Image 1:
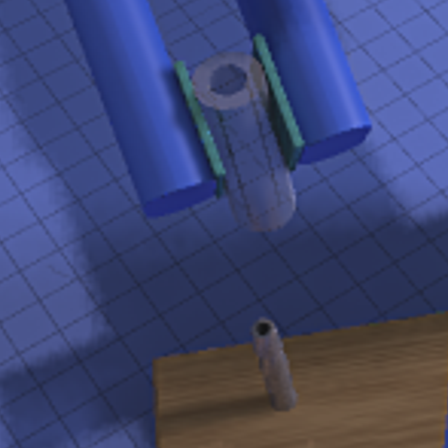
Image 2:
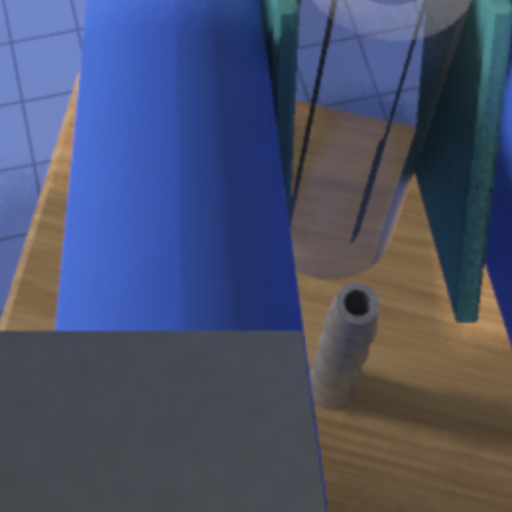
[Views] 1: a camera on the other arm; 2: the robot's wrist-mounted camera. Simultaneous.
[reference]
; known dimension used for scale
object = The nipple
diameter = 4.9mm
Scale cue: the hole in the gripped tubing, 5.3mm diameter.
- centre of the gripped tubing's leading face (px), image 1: (263, 205)
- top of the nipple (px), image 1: (263, 328)
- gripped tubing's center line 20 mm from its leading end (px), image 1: (242, 130)
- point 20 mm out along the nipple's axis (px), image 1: (243, 261)
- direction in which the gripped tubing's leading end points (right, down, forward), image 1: [0.02, 0.53, 0.85]
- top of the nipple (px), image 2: (357, 303)
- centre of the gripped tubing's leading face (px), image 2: (325, 217)
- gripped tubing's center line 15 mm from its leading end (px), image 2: (350, 115)
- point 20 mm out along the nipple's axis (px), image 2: (385, 213)
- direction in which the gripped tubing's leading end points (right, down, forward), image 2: [-0.01, 0.61, 0.79]
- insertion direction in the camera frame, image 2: [0.01, 0.57, 0.82]
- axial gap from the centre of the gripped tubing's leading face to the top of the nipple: 27.2 mm
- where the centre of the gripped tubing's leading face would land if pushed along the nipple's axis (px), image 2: (296, 341)
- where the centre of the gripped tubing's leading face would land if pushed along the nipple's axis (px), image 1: (288, 300)
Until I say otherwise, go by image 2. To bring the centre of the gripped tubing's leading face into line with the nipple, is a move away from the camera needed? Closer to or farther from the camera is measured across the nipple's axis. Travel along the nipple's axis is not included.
yes
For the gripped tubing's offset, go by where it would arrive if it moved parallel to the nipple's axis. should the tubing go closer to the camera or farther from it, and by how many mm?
farther from the camera, 5.1 mm
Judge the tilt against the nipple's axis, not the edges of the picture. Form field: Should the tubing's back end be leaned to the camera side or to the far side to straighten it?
The back end should be leaned 3° to the camera side.
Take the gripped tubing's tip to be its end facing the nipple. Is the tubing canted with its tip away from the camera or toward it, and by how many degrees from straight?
Tip toward the camera, 3°
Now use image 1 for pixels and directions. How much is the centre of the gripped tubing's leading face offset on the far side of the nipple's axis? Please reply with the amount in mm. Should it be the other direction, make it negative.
4.1
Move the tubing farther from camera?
No
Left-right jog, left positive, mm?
5.2 mm
